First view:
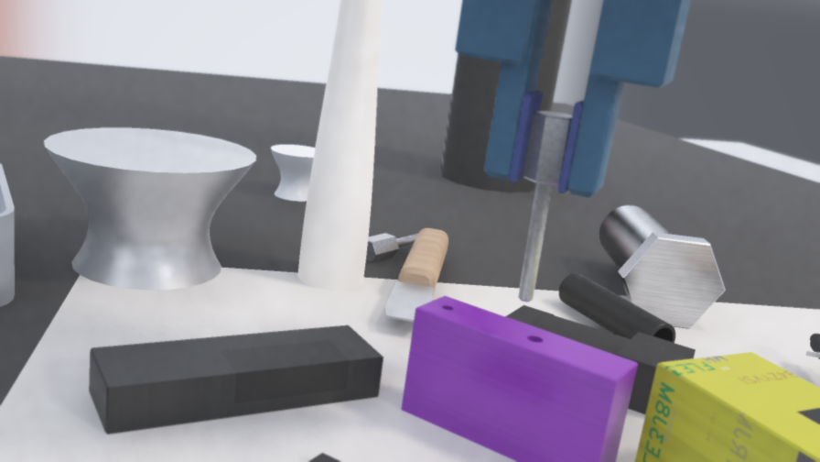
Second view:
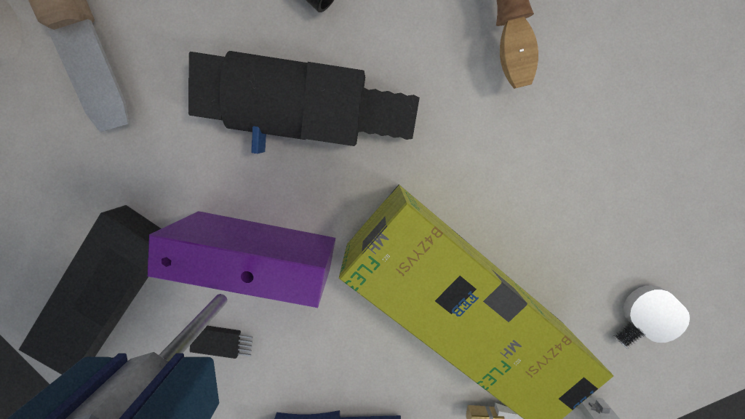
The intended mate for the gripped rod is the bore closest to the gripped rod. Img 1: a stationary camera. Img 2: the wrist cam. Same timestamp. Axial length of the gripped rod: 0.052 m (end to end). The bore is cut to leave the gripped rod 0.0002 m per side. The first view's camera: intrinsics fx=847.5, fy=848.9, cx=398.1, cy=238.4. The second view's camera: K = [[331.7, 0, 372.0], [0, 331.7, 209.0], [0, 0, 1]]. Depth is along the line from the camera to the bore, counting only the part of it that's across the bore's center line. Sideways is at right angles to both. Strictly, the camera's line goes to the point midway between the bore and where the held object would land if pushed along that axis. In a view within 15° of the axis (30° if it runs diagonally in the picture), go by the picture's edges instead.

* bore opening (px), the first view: (535, 339)
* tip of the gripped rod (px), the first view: (525, 300)
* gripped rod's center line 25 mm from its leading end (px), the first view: (539, 212)
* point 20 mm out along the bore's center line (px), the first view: (547, 272)
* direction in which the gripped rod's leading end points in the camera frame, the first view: [-0.11, 0.95, 0.28]
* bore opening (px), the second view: (247, 277)
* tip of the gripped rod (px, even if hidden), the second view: (222, 298)
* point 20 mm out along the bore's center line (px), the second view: (222, 306)
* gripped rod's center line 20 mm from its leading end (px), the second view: (188, 335)
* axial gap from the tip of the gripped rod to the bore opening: 11.3 mm
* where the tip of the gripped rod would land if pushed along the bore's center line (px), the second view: (235, 283)
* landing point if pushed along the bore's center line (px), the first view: (518, 337)
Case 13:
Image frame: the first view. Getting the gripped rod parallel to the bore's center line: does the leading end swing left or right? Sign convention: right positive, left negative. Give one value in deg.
-1
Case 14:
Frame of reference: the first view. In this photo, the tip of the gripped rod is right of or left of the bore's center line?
left
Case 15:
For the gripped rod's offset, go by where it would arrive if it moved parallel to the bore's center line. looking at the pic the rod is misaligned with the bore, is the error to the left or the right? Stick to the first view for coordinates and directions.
to the left
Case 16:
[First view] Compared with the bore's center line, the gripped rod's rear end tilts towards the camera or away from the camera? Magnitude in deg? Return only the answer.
0°
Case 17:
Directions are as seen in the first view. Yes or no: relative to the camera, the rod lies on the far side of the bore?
No
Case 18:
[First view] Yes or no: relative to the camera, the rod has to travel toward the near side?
No
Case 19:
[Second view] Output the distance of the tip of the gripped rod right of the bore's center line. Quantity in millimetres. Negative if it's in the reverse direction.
-1.6
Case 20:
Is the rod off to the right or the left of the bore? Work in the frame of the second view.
It's off to the left.
